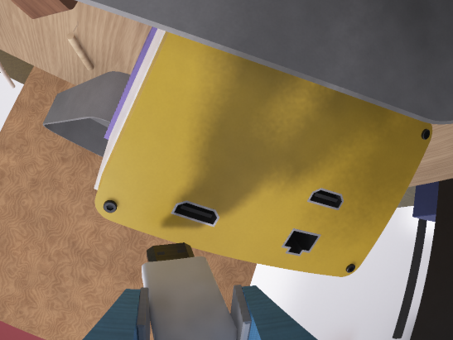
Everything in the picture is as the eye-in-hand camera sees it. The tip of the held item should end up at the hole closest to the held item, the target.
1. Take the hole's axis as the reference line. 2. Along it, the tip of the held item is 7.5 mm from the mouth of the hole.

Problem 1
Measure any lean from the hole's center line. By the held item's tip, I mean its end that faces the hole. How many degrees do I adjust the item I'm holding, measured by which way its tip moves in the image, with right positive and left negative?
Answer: 5°

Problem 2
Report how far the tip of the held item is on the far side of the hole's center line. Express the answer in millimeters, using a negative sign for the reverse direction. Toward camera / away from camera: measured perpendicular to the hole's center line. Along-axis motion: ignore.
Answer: 7.0

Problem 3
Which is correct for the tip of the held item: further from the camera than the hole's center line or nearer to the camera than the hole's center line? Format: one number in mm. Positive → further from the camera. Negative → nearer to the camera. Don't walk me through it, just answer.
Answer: 7.0

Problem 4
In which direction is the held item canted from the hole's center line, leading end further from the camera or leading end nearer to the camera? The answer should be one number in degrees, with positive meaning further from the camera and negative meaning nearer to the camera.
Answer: -6

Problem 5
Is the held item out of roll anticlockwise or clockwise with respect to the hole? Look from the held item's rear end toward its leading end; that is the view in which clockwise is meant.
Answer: anticlockwise
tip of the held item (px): [168, 248]
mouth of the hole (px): [197, 212]
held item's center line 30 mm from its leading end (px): [190, 320]
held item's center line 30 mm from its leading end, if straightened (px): [176, 316]
